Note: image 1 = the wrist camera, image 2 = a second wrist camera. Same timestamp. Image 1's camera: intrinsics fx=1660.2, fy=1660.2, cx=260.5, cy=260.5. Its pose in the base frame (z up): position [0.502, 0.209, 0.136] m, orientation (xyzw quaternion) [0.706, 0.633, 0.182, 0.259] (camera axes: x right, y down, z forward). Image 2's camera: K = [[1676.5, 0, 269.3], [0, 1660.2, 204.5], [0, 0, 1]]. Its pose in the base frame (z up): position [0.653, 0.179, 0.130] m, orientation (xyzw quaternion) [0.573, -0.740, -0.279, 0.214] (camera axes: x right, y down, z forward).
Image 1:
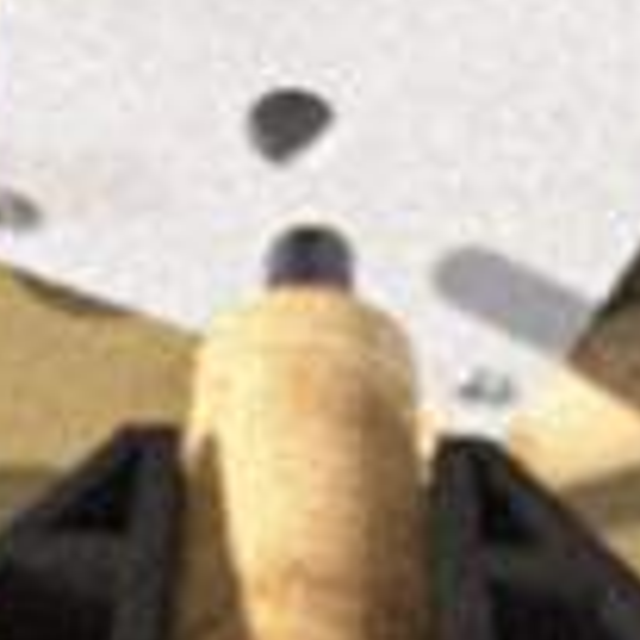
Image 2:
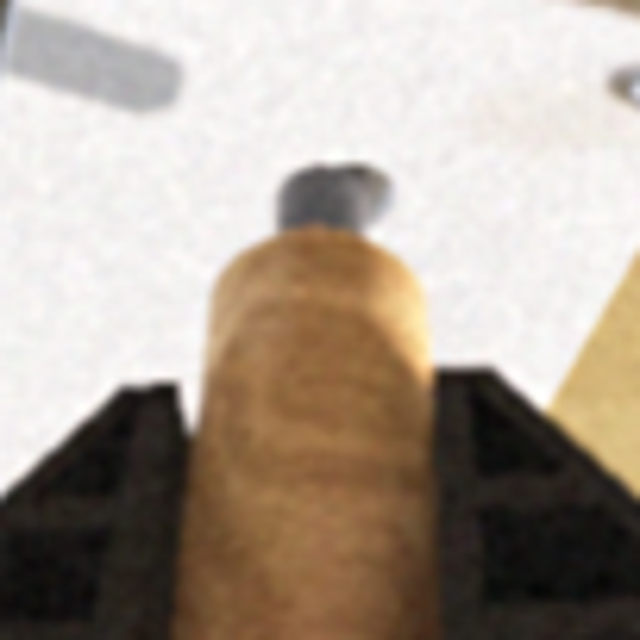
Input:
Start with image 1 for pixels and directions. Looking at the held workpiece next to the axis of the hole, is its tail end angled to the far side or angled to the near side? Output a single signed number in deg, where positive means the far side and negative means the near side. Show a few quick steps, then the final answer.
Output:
If it were straight, the held workpiece would be seen about 37° from end-on
It's seen about 39° from end-on
Its tail end leans 39 - 37 = 2° to the far side, so its leading end points to the near side
Answer: 2

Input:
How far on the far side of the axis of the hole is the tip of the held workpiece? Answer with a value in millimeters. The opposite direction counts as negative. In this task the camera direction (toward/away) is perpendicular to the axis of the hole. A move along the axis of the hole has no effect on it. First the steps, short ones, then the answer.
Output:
Image 1: leading end at (311, 257), hole at (292, 129)
Image 2: leading end at (320, 197), hole at (351, 197)
Let g be the gap along the axis, d the offset away from image 1's camera, and s the offset to the right in image 1
s ≈ 2.3 mm
In image 1 it looks 9.2 mm out along the axis: 0.53 g + 0.85 d - 0.01 s = 9.2
In image 2 it looks -0.1 mm out along the axis: 0.66 g - 0.75 d - 0.01 s = -0.1
Solving: g = 7.1 mm, d = 6.4 mm
Answer: 6.4

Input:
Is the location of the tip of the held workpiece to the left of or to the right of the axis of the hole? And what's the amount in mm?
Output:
2.3 mm right

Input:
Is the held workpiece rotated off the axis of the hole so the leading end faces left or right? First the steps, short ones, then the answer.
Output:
Leading end at (311, 257)
30 mm back along its center line: (303, 570)
If it were straight, that would be at (288, 556)
The difference has a component of 17.0 px right
At about 16.72 px/mm, that's 17.0 / 16.72 = 1.0 mm
Its tail end leans asin(1.0 / 30) = 2° that way, so its leading end points left
Answer: Left

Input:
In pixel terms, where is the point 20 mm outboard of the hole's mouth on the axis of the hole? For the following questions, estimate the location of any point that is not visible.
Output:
(275, 292)

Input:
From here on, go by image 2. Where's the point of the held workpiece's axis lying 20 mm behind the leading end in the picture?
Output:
(315, 391)

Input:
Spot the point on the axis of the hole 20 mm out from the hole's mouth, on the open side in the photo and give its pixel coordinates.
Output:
(361, 382)

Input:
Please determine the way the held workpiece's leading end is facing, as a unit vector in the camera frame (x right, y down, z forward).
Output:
[0.04, -0.63, 0.78]

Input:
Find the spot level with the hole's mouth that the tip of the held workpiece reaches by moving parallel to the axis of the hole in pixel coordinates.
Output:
(319, 136)

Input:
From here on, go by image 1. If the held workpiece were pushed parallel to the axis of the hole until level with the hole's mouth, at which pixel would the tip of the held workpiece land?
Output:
(316, 201)
